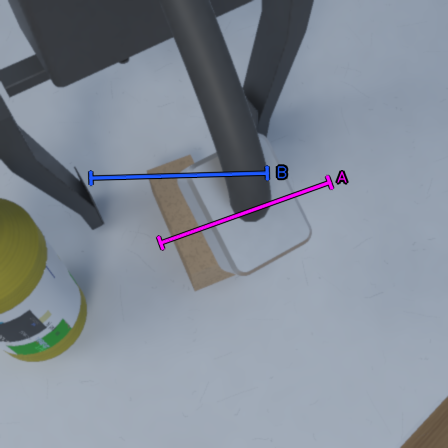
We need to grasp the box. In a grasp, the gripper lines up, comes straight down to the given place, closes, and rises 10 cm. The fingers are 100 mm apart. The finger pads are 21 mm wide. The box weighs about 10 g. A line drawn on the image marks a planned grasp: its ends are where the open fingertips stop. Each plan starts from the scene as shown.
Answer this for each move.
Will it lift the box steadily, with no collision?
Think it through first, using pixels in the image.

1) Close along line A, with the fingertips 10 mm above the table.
Open fingertips: [160, 242] and [329, 182]
Way in: clear.
The fingers overlap it by 14 mm from their tips.
Width at the pads: 25 mm
Once gripped, the pads press on it head-on.
Weight: about 10 g
Center of mass: [192, 221], 5 mm horizontally from the middle of where it's gripped
The pads can hold that.
Answer: Yes

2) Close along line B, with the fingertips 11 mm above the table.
Open fingertips: [90, 178] and [267, 173]
Way in: clear.
The fingers overlap it by 13 mm from their tips.
Width at the pads: 29 mm
Once gripped, the pads press on it about 10° from head-on.
Weight: about 10 g
Center of mass: [192, 221], 29 mm horizontally from the middle of where it's gripped
The pads can hold that.
Answer: Yes
